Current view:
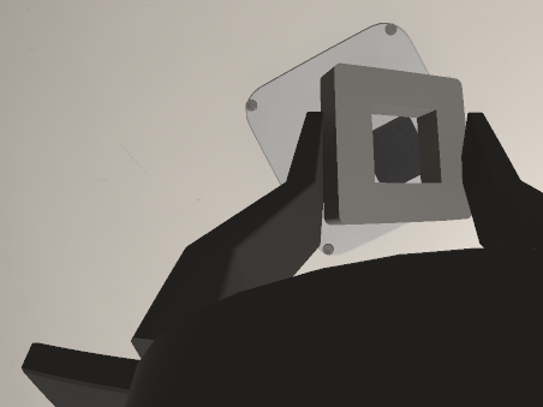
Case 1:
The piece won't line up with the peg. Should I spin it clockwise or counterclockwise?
Spin it 28.3° counterclockwise.
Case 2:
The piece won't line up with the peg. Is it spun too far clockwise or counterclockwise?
It's spun 28.3° too far clockwise.
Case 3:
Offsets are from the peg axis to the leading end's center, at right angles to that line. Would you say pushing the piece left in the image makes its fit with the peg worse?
Yes
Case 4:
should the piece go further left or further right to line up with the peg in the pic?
further right
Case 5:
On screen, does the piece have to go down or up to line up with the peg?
Down
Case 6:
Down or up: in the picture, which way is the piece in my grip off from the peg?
up
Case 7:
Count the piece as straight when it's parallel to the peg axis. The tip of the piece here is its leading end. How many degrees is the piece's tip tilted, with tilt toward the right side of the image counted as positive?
-30.3°
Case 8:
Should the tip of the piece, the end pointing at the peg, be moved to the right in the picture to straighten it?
Yes
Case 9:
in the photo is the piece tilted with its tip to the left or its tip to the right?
left
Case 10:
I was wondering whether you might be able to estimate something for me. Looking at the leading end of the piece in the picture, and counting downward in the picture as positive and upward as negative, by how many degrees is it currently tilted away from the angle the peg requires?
+14.7°
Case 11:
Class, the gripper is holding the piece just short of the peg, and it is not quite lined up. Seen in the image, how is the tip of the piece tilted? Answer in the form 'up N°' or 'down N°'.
down 14.7°
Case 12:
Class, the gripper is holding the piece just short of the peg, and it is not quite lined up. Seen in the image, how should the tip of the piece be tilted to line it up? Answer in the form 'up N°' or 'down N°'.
up 14.7°
